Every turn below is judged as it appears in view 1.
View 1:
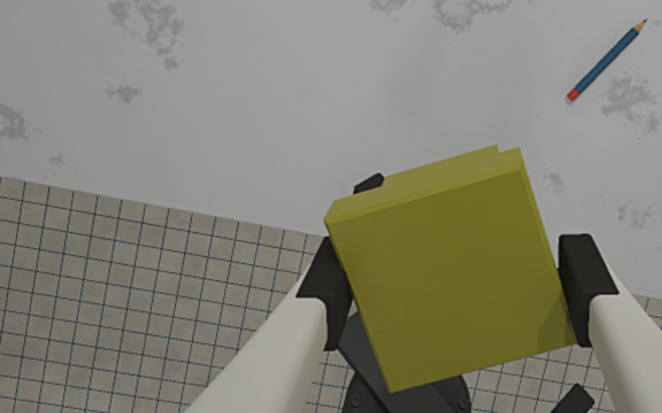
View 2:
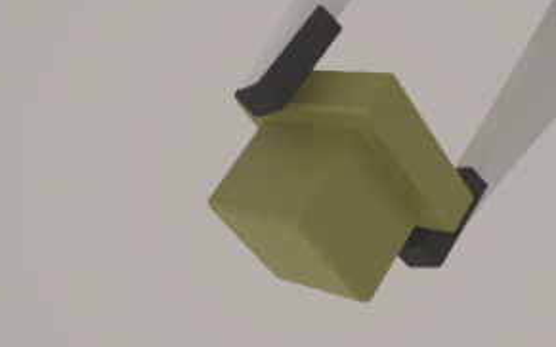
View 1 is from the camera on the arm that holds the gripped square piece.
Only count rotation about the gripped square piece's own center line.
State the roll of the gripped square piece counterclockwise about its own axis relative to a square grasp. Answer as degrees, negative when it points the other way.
17

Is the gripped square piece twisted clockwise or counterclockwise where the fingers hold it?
counterclockwise

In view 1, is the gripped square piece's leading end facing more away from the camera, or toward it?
away
